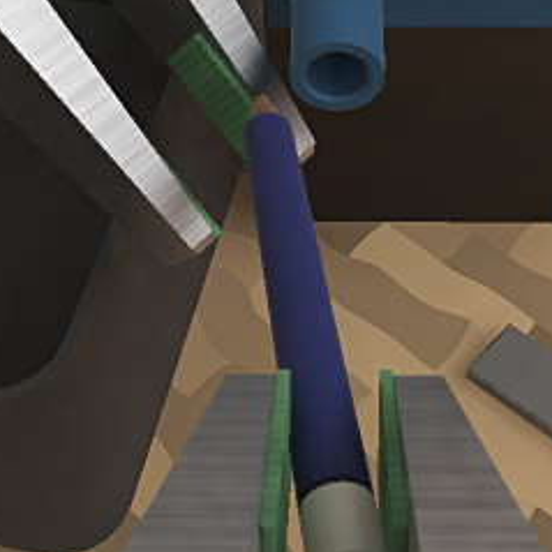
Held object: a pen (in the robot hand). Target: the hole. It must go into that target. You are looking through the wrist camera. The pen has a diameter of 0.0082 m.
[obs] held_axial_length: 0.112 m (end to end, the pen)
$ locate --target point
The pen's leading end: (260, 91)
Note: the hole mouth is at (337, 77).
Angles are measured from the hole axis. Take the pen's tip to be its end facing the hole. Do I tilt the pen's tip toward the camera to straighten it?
Yes.
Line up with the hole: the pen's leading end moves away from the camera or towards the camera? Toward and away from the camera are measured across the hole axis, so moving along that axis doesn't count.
towards
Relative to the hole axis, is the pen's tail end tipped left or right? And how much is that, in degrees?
right, 6.9°
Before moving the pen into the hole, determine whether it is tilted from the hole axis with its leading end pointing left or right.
left
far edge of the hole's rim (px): (335, 99)
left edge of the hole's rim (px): (305, 76)
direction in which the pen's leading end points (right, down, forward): [-0.12, -0.55, 0.83]
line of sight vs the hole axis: 44.8°
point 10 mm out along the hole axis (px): (337, 119)
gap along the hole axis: 2.4 mm
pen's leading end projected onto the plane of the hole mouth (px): (260, 81)
